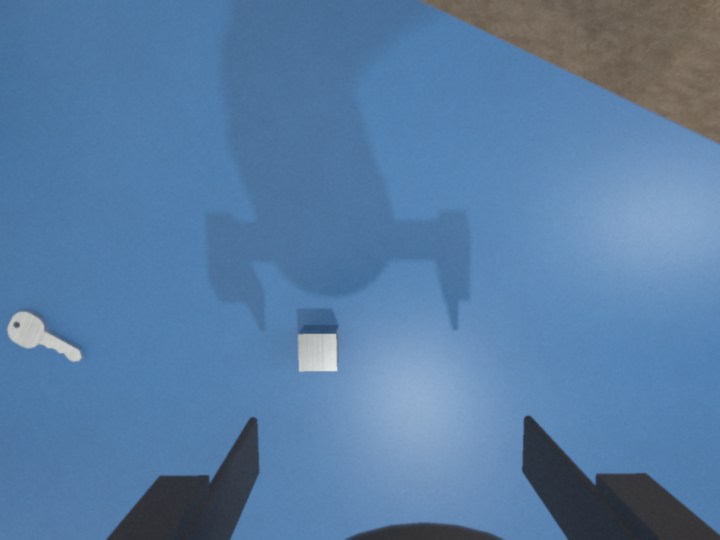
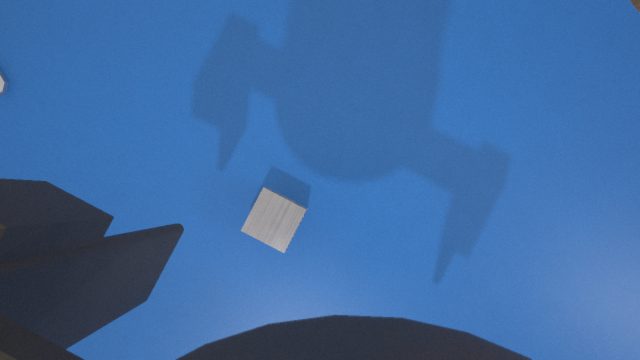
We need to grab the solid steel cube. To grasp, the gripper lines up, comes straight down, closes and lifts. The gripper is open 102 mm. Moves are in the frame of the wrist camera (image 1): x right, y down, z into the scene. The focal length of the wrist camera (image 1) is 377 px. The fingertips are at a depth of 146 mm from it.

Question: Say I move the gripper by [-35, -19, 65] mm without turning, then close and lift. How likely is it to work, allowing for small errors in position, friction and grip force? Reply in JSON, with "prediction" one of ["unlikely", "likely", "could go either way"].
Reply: {"prediction": "likely"}
